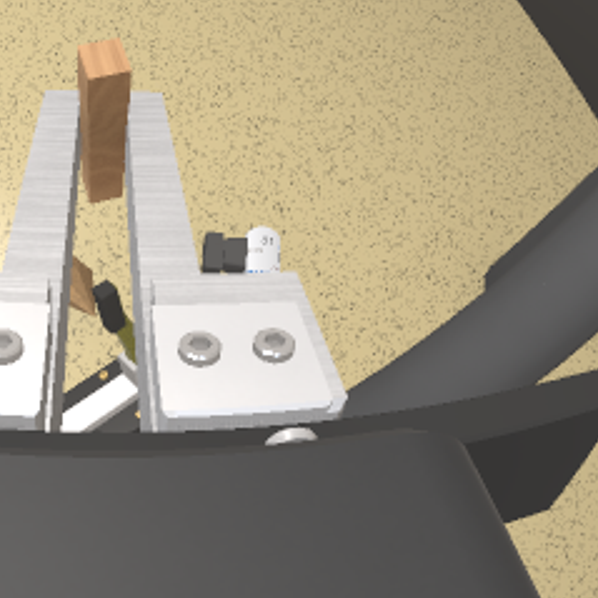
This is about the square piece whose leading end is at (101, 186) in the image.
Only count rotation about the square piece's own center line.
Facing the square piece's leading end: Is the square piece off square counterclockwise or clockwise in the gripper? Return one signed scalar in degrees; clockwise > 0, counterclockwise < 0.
+16.0

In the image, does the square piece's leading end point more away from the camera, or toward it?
Away

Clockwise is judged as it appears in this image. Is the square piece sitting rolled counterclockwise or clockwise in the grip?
Counterclockwise

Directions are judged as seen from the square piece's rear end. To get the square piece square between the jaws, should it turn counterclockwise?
No
